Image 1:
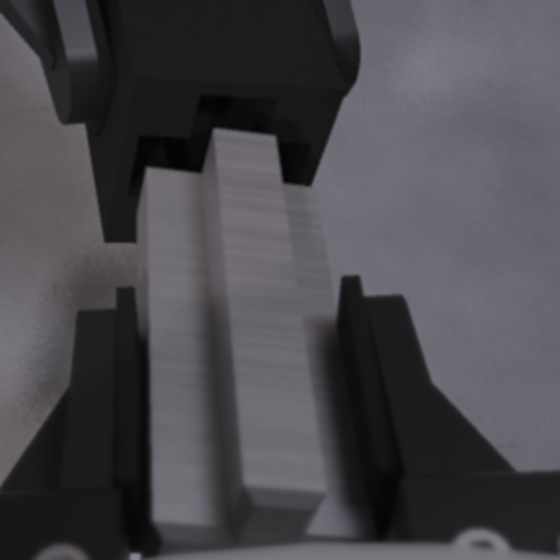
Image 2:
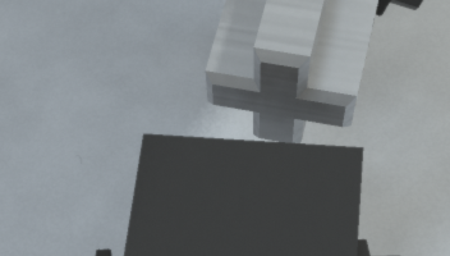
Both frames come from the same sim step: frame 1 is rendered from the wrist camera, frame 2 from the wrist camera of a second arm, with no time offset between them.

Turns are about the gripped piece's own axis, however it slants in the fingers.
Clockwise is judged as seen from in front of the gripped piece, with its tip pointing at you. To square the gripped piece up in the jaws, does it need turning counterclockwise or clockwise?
Clockwise
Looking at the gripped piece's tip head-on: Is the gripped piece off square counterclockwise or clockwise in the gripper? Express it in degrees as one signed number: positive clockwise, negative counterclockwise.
-13
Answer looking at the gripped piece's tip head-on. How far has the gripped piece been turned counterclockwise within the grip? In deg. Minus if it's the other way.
+13
